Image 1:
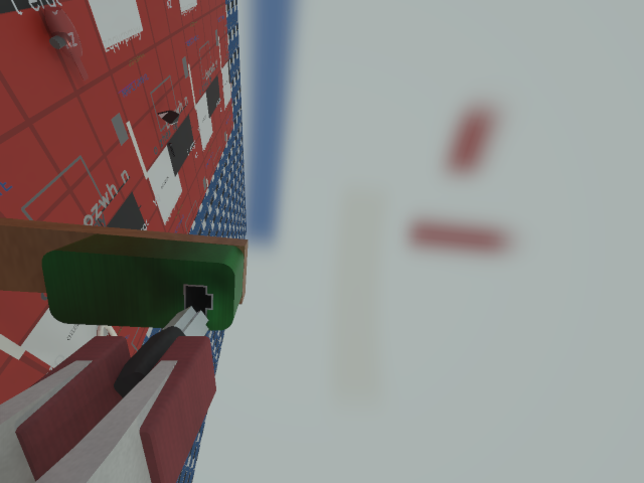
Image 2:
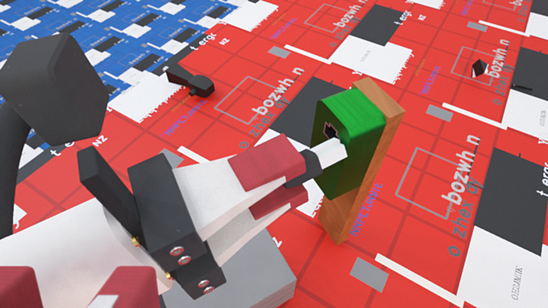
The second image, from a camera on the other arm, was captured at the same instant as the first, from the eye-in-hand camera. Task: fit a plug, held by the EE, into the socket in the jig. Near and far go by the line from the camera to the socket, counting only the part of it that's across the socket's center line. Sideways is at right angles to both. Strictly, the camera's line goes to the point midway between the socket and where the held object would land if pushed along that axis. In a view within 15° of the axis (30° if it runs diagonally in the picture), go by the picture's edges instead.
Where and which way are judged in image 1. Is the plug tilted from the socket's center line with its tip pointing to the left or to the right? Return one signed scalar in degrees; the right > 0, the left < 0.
5
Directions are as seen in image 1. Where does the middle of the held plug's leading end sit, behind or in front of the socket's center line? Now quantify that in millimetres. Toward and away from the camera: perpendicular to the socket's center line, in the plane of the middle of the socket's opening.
7.8 mm behind
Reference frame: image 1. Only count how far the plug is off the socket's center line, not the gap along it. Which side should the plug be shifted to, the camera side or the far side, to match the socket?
The camera side, 7.8 mm.
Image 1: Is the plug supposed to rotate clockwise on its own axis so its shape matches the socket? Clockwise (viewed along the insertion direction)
Yes
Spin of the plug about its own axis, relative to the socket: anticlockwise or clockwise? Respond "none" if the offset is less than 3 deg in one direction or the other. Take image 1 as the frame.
Anticlockwise
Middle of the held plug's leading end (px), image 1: (193, 320)
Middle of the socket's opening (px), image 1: (195, 300)
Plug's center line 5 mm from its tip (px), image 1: (187, 328)
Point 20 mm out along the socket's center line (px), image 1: (175, 332)
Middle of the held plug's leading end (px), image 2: (339, 147)
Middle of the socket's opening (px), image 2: (331, 135)
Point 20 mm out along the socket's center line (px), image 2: (298, 149)
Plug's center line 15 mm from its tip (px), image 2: (314, 160)
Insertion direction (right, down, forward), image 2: [0.88, -0.36, 0.30]
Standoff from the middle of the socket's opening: 0.7 mm
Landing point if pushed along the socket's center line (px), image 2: (340, 147)
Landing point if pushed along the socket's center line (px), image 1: (194, 319)
